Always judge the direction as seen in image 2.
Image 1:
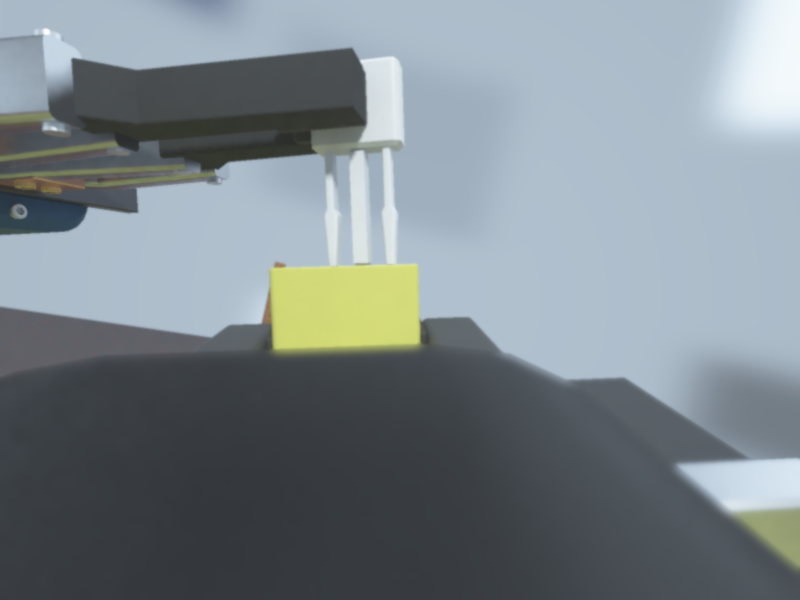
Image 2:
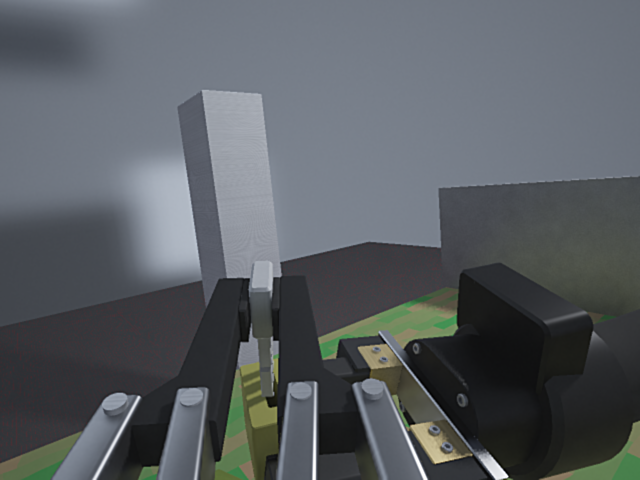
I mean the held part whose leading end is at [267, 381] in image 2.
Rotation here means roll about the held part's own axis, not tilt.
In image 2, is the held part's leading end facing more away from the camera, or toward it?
Away
